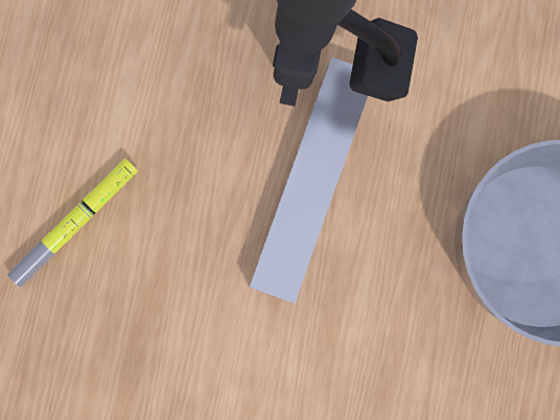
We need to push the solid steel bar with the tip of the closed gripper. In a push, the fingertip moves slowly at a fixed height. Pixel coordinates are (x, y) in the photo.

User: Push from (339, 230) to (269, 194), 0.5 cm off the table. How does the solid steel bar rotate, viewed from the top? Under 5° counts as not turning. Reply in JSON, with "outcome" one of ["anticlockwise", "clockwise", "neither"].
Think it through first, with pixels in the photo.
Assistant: In the photo, it goes mostly left.
The center of mass is at (312, 180).
The push's line passes below the center of mass.
Pushing left, below the center of mass, turns it clockwise.
Answer: {"outcome": "clockwise"}
